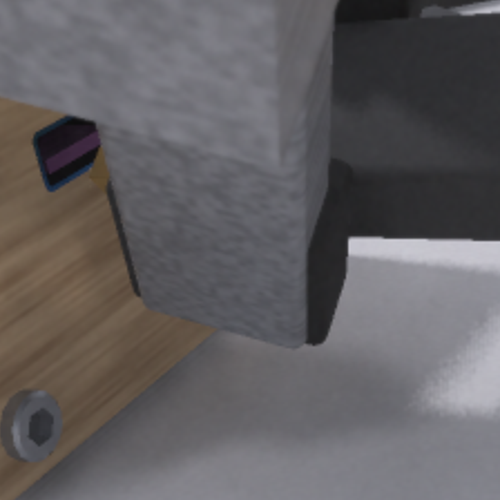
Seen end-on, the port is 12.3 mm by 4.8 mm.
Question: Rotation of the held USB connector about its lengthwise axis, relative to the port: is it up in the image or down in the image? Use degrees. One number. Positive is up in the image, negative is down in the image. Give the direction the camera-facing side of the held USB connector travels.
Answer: -36

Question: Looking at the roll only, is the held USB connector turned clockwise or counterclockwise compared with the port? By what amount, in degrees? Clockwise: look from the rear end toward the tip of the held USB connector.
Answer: counterclockwise, 36°

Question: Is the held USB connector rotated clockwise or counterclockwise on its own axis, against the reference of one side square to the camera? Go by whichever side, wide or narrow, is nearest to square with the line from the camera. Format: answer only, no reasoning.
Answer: clockwise

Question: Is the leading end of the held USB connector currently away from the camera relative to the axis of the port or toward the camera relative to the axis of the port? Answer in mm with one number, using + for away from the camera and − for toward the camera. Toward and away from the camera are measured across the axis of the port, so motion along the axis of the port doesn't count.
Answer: 1

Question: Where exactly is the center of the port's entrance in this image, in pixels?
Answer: [83, 139]

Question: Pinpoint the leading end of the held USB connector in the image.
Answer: [121, 135]

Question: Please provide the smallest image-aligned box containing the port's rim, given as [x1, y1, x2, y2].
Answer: [35, 93, 128, 188]

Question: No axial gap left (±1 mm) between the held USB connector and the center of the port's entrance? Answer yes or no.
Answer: no

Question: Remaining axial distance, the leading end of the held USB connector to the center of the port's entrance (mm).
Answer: 4 mm

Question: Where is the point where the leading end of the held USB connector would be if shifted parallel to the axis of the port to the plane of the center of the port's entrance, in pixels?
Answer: [91, 135]

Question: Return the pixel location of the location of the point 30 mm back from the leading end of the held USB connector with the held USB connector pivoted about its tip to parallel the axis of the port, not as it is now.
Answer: [408, 129]

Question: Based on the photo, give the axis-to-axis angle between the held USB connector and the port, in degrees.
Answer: 0°

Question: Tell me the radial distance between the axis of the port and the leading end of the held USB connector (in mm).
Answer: 1 mm
